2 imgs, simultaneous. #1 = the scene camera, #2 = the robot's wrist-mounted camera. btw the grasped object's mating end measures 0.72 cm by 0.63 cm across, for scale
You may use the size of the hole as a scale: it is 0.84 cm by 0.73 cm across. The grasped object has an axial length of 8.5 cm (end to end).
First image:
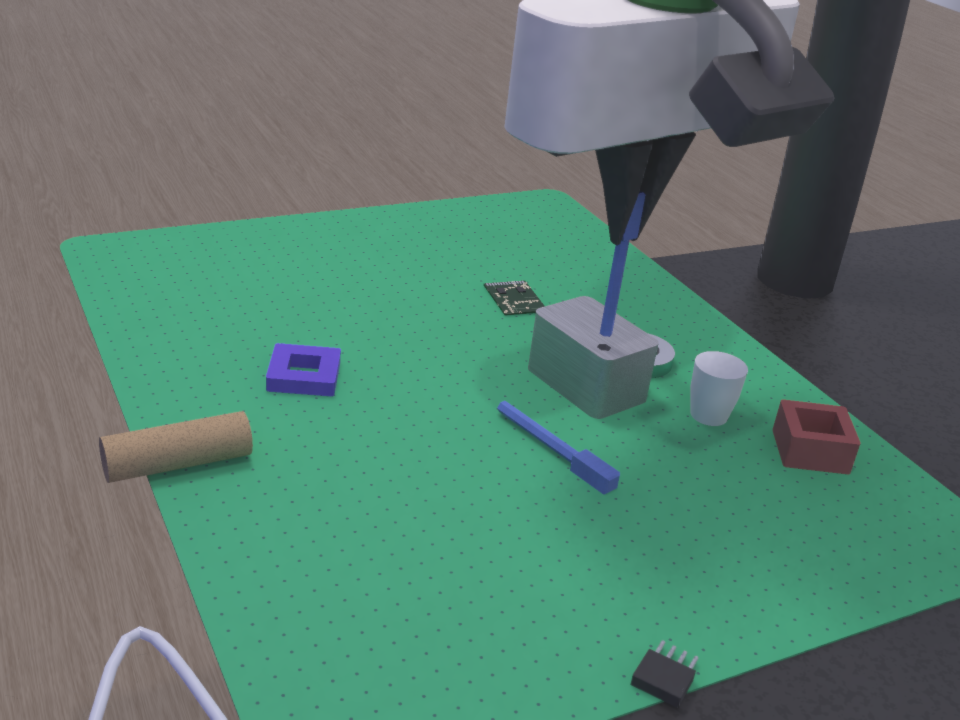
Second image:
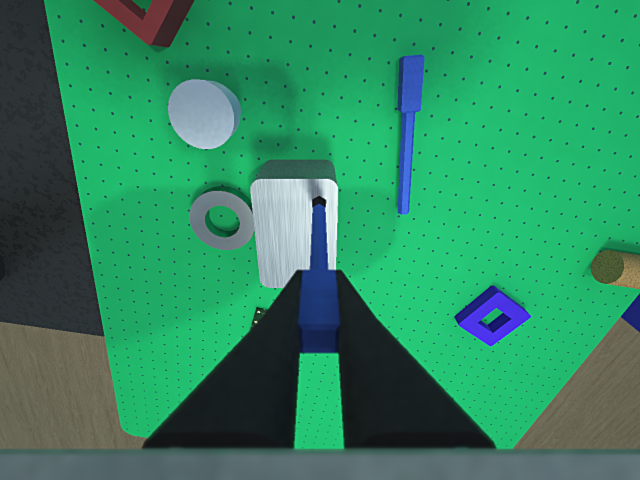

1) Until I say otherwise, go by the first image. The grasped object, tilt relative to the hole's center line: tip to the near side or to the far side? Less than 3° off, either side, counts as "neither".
neither
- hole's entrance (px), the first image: (604, 347)
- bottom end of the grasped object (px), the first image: (605, 334)
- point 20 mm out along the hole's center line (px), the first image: (609, 316)
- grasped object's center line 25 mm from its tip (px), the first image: (613, 294)
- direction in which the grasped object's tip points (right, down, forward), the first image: [-0.10, 0.85, 0.51]
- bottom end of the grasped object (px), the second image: (319, 210)
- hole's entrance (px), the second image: (319, 203)
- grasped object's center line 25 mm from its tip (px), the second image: (319, 233)
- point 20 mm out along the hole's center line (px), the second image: (319, 219)
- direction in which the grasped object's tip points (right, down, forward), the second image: [0.00, -0.47, 0.88]
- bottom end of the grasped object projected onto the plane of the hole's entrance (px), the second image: (319, 204)
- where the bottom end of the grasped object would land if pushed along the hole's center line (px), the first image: (603, 346)
